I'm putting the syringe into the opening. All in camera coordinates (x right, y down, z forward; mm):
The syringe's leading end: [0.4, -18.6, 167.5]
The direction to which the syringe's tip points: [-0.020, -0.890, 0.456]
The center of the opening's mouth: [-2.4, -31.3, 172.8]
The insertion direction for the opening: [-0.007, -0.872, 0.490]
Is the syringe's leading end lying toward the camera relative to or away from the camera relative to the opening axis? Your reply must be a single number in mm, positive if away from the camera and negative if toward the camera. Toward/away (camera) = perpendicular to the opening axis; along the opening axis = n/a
1.5

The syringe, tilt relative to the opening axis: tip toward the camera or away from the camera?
Toward

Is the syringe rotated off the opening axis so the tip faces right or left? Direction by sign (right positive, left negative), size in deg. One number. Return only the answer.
-1
